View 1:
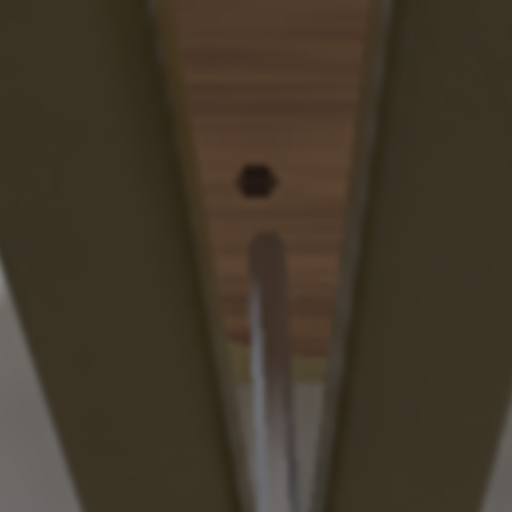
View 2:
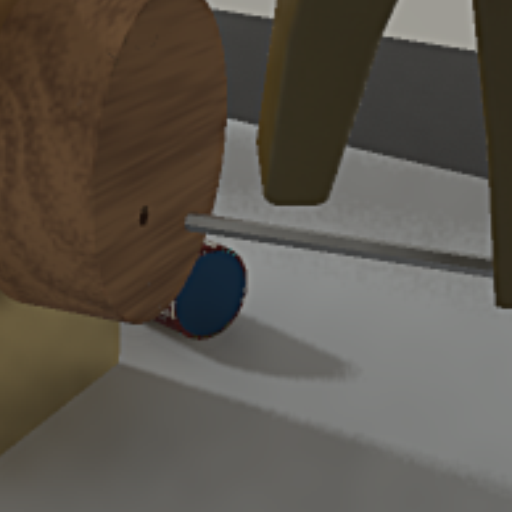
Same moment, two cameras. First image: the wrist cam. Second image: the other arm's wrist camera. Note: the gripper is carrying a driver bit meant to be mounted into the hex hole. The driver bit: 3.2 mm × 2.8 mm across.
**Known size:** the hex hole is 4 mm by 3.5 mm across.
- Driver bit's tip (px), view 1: (266, 243)
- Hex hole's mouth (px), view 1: (256, 182)
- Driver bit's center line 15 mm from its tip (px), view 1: (272, 376)
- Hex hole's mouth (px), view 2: (144, 216)
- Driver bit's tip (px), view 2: (187, 221)
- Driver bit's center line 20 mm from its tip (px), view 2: (307, 239)
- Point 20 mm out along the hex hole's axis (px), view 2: (259, 234)
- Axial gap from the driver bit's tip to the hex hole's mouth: 7 mm
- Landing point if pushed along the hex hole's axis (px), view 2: (146, 214)
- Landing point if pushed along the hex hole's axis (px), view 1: (265, 181)
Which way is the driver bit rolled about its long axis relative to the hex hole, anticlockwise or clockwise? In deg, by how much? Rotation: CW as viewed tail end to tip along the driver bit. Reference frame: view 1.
Can't tell exactly from this view: probably between 3 degrees clockwise and 28 degrees anticlockwise. A closer look or another angle would help.
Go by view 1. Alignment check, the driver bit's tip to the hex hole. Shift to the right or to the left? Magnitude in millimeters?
1 mm left
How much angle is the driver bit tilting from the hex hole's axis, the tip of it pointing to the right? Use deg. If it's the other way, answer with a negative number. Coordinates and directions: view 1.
-1
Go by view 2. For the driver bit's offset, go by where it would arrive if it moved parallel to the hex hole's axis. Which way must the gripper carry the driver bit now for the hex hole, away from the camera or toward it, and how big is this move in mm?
Toward the camera, 1 mm.
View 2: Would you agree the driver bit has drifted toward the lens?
No
